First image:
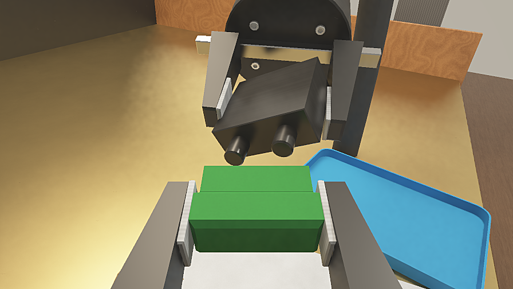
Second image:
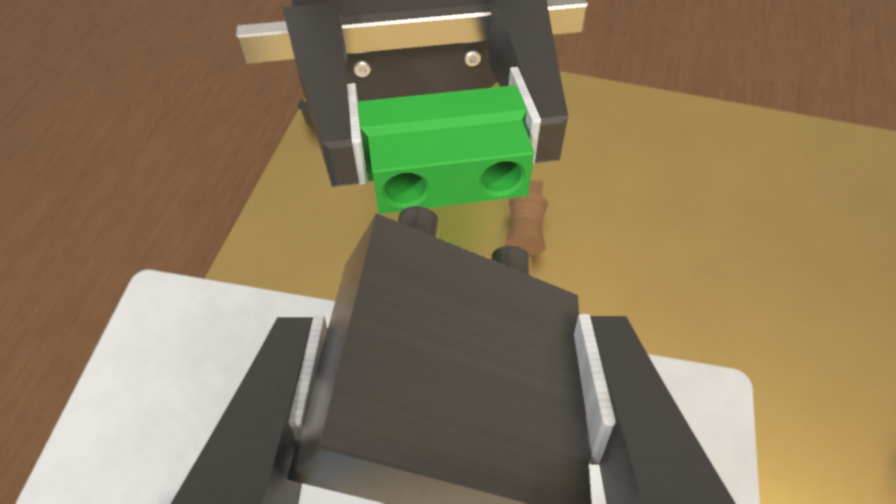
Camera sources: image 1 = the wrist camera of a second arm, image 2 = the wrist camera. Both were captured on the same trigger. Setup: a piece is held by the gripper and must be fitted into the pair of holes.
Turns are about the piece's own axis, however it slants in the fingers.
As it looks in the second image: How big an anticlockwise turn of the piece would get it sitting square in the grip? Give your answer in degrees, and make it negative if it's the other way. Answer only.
27.3
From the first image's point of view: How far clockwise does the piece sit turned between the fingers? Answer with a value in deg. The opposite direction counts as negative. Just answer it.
-27.3
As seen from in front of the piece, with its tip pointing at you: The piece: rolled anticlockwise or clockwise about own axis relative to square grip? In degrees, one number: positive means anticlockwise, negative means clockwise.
27.3
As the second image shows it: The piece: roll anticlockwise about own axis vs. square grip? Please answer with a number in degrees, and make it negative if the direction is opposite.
-27.3
